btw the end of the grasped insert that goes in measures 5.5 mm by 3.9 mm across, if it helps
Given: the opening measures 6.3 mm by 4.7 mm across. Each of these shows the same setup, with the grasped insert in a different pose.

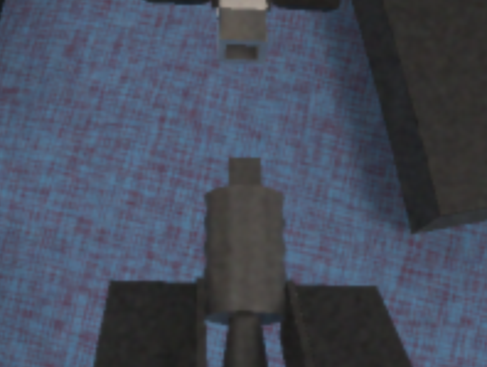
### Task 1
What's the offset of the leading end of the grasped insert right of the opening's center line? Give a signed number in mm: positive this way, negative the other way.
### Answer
0.0
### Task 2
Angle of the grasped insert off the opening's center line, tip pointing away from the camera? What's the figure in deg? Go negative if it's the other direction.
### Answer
0.0
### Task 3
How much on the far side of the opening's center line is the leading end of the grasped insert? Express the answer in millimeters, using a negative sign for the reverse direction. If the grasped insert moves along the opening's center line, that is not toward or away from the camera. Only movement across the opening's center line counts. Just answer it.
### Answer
0.0
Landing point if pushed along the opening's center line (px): (242, 52)
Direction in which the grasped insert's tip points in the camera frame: [0.01, -0.95, 0.32]

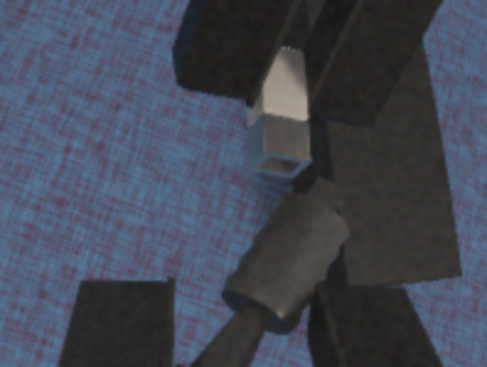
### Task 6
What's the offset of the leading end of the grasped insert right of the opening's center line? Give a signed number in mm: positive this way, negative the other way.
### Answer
8.7
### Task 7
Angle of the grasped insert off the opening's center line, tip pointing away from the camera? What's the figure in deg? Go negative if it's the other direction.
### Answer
13.6
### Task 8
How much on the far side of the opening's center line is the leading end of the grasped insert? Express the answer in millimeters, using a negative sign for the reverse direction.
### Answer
3.2
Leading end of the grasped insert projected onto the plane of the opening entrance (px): (329, 171)
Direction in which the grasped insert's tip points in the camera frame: [0.51, -0.76, 0.40]

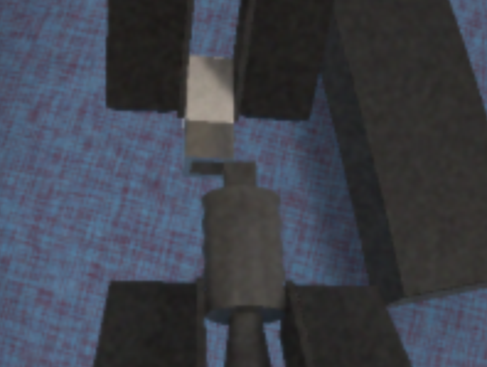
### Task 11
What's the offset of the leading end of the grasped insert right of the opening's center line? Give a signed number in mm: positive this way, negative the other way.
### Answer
5.6
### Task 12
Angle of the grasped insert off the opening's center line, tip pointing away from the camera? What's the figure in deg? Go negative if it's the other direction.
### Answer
1.9
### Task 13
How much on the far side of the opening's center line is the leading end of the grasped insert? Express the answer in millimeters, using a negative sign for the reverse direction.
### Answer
-4.1
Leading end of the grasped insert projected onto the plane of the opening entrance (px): (239, 156)
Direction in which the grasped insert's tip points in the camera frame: [-0.02, -0.91, 0.41]

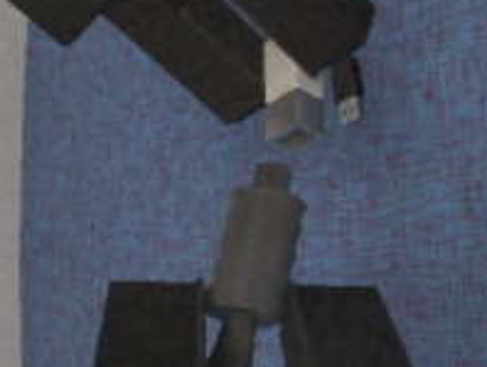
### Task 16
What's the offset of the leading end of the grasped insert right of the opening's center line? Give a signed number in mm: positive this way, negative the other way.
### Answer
-3.7
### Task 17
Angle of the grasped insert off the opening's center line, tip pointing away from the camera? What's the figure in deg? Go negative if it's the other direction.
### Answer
2.7
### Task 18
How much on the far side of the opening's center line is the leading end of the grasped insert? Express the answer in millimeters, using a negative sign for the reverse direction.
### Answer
-4.3
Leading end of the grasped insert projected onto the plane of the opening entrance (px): (274, 126)
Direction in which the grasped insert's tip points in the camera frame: [0.23, -0.90, 0.36]

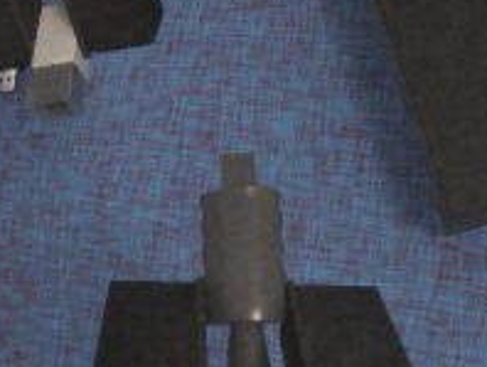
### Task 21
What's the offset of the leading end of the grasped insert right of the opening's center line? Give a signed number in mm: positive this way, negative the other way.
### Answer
32.6
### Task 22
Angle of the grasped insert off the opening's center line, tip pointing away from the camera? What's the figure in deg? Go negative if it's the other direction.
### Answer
-9.2
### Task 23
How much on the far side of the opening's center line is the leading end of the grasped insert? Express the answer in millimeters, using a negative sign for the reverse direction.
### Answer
-10.7
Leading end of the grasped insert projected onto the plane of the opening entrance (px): (237, 87)
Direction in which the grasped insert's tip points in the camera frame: [-0.04, -0.99, 0.16]

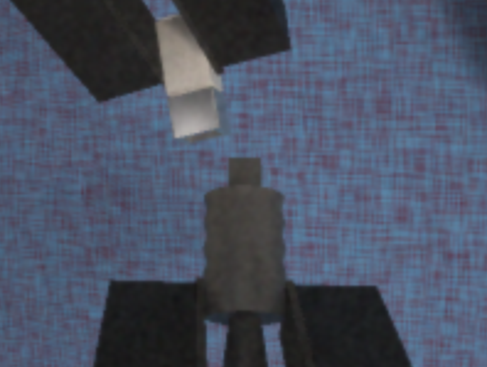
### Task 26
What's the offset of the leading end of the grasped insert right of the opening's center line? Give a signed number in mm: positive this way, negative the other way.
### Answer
6.3
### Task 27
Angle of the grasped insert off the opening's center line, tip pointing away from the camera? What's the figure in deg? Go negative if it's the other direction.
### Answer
17.0
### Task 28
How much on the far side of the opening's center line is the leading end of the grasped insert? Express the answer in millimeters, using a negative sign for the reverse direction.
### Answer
-7.2
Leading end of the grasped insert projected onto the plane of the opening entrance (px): (236, 120)
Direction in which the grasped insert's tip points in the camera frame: [0.01, -0.95, 0.32]

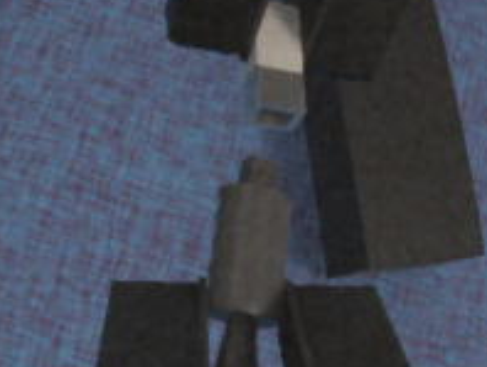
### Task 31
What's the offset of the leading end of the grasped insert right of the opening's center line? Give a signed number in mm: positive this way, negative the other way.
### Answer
-2.7
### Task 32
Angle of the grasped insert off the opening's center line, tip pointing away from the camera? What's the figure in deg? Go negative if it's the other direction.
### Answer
-0.7
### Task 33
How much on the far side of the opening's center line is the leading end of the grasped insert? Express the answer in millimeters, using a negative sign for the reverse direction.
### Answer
3.2
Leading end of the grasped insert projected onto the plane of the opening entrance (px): (259, 127)
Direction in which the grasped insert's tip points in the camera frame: [0.12, -0.95, 0.30]

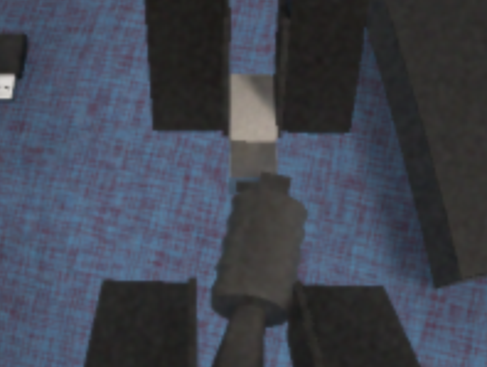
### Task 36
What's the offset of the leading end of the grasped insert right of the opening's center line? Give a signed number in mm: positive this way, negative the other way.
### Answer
4.1
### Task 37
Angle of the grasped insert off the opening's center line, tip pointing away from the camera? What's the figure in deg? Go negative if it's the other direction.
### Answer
15.5
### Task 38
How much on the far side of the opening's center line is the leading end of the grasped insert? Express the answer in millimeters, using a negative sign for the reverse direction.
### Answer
-6.2
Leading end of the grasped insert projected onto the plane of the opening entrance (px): (274, 171)
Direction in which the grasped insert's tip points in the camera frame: [0.20, -0.82, 0.54]
